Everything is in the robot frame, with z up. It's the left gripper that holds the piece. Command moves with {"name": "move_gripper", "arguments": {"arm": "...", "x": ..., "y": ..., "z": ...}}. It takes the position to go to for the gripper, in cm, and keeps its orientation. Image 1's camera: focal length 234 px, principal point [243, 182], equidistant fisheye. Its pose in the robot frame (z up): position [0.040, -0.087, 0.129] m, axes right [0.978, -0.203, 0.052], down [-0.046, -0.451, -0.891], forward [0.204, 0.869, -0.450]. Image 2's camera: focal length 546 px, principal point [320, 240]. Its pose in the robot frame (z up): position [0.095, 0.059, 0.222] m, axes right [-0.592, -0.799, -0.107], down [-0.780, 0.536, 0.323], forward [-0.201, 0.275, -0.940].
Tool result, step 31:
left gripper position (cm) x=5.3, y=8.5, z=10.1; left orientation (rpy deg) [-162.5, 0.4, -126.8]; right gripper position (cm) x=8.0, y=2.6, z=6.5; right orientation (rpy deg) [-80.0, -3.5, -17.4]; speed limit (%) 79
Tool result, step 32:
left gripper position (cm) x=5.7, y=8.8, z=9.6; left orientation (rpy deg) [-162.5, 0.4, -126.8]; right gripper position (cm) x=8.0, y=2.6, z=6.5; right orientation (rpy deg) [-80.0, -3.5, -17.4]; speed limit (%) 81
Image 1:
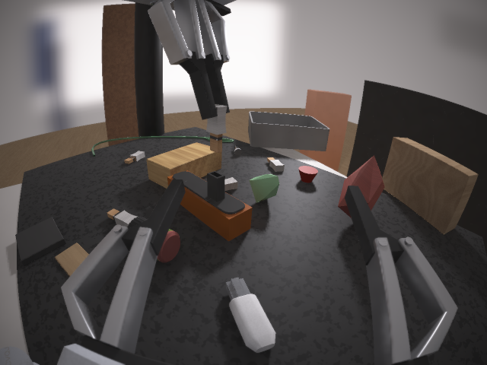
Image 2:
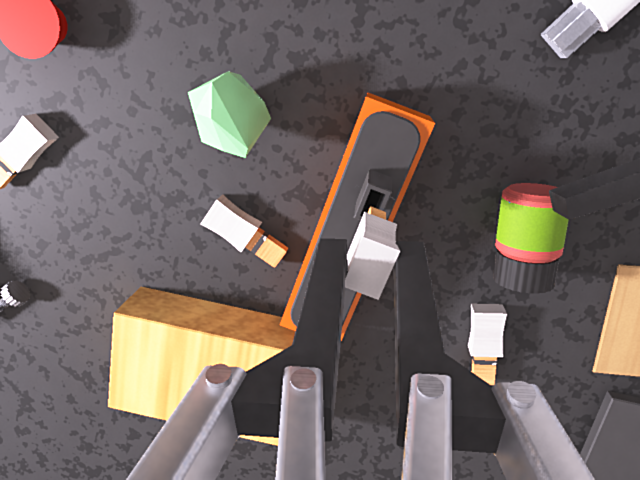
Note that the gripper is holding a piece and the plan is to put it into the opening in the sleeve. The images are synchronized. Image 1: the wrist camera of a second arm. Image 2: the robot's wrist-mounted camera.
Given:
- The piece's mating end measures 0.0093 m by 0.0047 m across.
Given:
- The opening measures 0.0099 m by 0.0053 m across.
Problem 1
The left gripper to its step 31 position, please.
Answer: {"name": "move_gripper", "arguments": {"arm": "left", "x": 5.3, "y": 8.5, "z": 10.1}}

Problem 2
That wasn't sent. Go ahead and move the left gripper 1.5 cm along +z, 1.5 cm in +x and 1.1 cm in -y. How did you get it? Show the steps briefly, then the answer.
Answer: Now at x=5.7, y=8.8, z=9.6
Move by x=1.5, y=-1.1, z=1.5
x: 5.7 + 1.5 = 7.2
y: 8.8 - 1.1 = 7.7
z: 9.6 + 1.5 = 11.1
=> {"name": "move_gripper", "arguments": {"arm": "left", "x": 7.2, "y": 7.7, "z": 11.1}}
